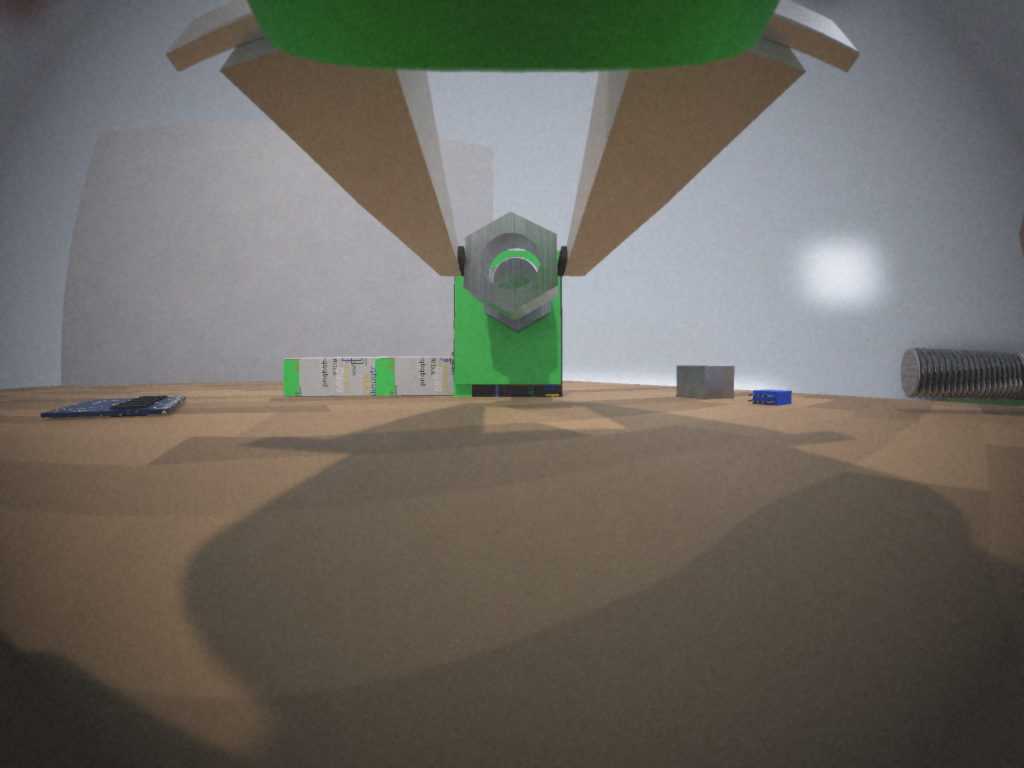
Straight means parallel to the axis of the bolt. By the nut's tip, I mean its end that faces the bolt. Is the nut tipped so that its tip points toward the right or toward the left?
Its tip points toward the right.

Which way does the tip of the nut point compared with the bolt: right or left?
Right

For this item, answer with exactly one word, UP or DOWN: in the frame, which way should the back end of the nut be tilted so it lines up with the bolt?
DOWN

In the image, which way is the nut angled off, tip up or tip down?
Tip down

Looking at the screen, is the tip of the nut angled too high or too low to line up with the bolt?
Too low
